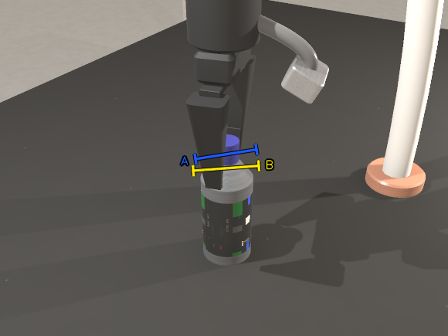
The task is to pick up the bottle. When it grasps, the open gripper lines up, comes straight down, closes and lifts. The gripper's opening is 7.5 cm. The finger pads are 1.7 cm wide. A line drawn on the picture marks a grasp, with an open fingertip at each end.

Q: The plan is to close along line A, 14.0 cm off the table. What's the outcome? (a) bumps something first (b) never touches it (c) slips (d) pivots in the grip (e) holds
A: e
